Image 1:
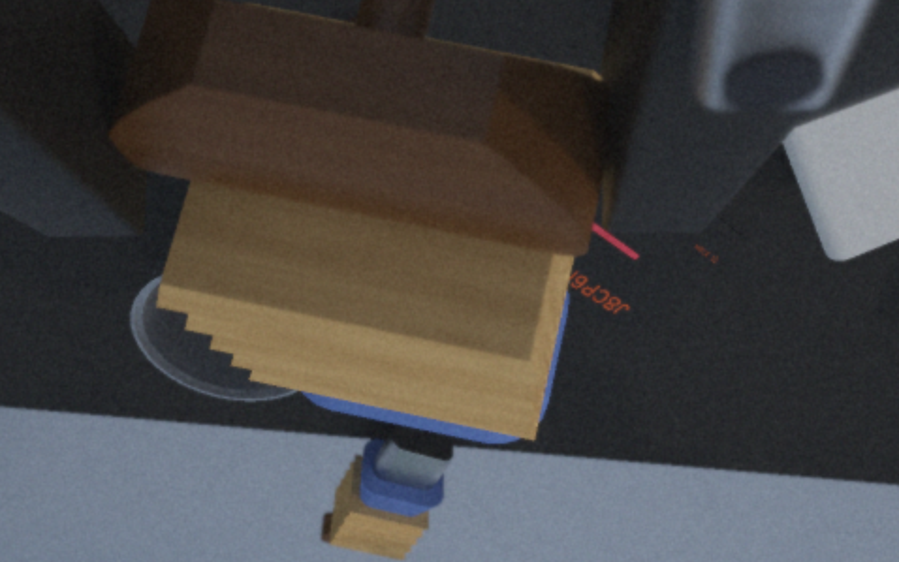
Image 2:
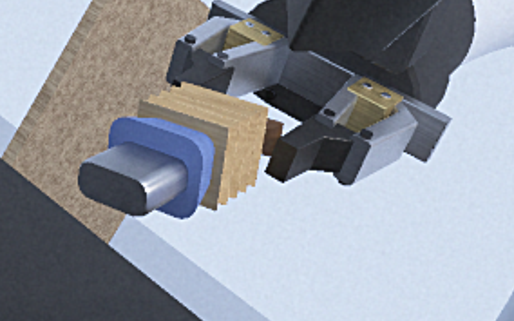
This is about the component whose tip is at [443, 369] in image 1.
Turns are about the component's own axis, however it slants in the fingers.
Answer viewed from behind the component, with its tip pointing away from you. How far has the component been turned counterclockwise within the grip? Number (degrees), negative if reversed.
-12
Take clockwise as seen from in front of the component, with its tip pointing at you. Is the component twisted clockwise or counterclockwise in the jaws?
Counterclockwise
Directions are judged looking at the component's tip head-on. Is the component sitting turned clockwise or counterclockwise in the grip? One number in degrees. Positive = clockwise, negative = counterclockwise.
-12
